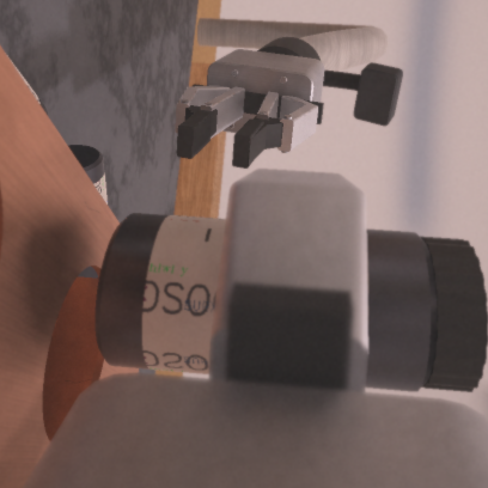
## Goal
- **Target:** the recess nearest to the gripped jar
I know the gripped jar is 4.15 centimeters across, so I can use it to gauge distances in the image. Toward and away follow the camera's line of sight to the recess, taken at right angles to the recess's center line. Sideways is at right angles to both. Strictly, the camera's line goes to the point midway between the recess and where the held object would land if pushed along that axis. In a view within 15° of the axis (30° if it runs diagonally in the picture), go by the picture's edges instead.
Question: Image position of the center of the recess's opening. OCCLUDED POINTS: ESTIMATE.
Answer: (81, 350)
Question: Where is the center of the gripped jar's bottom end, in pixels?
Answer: (119, 285)
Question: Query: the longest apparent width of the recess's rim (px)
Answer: 184 px
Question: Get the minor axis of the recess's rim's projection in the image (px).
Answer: 56 px
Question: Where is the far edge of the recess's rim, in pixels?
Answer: (106, 348)
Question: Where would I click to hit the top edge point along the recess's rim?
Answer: (96, 265)
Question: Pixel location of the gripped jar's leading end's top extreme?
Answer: (130, 220)
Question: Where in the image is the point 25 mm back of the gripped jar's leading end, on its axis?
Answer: (206, 292)
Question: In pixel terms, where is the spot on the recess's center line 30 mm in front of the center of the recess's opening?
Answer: (189, 359)
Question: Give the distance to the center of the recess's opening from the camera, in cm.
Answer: 17.4 cm
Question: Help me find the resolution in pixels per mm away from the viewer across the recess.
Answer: 1.3
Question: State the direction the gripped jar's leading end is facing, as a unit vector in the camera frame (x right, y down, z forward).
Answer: [-1.00, -0.06, 0.06]
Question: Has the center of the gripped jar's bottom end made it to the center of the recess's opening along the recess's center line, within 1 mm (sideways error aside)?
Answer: No
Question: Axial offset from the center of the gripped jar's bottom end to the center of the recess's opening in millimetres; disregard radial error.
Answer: 7.7 mm
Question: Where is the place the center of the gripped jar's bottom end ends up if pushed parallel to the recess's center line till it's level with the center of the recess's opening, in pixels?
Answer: (93, 283)
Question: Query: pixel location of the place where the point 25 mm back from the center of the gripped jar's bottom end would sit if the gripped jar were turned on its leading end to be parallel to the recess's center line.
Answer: (206, 292)
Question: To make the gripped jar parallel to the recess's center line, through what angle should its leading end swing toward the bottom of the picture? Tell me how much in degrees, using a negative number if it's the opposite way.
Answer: 0
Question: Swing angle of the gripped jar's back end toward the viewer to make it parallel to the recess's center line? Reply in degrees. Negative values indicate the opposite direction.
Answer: 0
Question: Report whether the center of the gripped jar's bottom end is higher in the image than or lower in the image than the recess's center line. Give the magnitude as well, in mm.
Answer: Higher, 17.6 mm
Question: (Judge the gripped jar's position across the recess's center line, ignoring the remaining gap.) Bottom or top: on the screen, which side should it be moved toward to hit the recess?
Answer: bottom
